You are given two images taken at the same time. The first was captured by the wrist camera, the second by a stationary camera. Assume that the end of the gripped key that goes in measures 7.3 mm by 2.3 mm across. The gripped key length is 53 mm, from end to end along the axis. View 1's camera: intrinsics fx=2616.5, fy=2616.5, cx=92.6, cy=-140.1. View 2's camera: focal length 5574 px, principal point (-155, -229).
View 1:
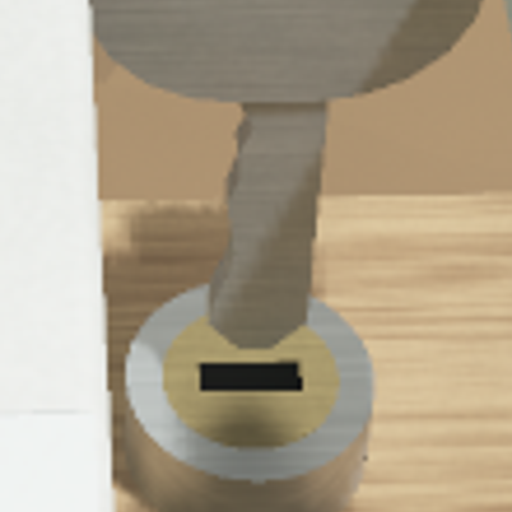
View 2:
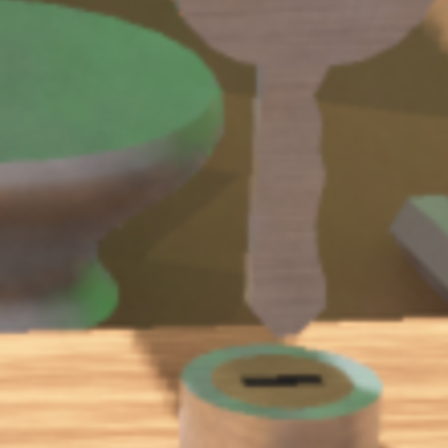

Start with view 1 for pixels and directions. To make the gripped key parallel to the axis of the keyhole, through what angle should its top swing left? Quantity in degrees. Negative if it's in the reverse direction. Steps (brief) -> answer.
Bottom at (253, 337)
30 mm back along its center line: (276, 49)
If it were straight, that would be at (277, 49)
The difference has a component of 0.5 px left
At about 15.12 px/mm, that's 0.5 / 15.12 = 0.0 mm
Its top leans asin(0.0 / 30) = 0° that way
Answer: 0
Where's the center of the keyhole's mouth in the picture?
(250, 377)
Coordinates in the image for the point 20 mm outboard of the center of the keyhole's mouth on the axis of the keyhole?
(264, 198)
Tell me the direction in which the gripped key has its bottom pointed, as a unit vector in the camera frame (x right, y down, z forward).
[-0.01, 0.76, 0.65]
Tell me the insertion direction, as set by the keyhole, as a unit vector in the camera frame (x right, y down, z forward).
[-0.01, 0.76, 0.65]
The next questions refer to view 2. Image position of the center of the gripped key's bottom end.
(284, 332)
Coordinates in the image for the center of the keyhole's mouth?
(282, 381)
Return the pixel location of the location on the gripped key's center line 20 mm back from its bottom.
(295, 129)
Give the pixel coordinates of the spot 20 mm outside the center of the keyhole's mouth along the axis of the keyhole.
(293, 179)
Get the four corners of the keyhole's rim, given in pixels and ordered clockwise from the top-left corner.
(238, 377), (318, 374), (325, 385), (245, 388)
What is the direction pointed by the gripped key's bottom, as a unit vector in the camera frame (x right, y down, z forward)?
[-0.03, 0.96, 0.27]
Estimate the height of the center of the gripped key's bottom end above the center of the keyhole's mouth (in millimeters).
4.8
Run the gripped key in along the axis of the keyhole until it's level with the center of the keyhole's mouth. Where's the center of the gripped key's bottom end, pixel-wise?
(281, 380)
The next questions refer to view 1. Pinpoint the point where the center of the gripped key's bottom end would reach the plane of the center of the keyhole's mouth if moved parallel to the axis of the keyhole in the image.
(250, 378)
